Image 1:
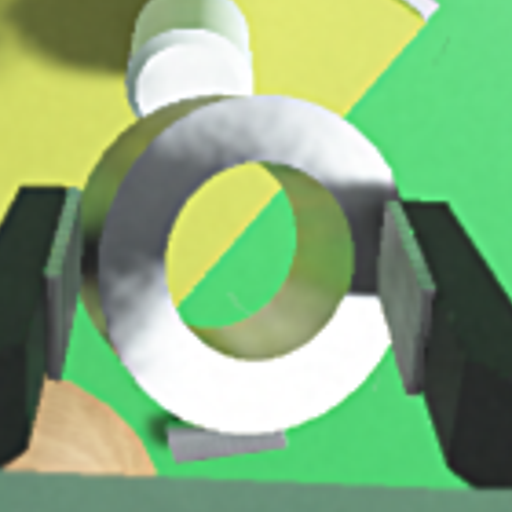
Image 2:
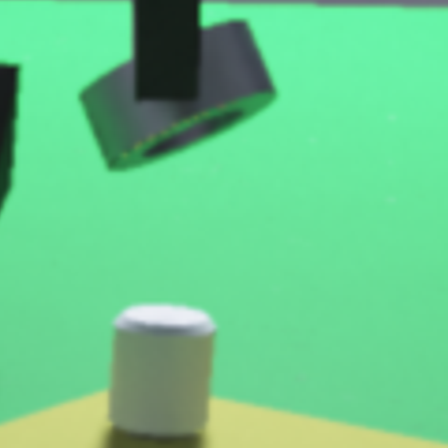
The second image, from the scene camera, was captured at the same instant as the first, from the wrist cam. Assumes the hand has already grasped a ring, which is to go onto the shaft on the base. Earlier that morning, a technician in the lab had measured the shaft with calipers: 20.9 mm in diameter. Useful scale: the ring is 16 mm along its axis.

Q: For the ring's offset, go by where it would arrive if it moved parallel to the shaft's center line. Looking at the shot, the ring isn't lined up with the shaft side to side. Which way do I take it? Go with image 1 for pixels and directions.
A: Left
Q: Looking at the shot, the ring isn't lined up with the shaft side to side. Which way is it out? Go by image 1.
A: Right
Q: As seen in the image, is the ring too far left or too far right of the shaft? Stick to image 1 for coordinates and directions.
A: Too far right
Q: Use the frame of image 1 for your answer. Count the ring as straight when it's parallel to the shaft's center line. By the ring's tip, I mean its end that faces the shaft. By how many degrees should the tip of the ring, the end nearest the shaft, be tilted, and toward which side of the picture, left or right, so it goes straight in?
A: 18° to the right
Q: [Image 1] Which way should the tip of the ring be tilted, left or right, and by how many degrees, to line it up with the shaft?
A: Right, 18 degrees
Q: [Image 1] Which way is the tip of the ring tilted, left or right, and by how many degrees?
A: Left, 18 degrees
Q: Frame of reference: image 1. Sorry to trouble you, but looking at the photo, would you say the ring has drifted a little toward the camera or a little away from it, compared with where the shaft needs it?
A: away
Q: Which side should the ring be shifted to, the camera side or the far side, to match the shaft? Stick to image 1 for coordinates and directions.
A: The camera side, 2.9 mm.
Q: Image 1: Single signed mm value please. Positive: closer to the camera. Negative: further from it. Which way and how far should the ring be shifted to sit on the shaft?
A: 2.9
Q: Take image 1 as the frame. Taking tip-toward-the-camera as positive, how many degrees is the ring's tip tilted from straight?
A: -26 degrees
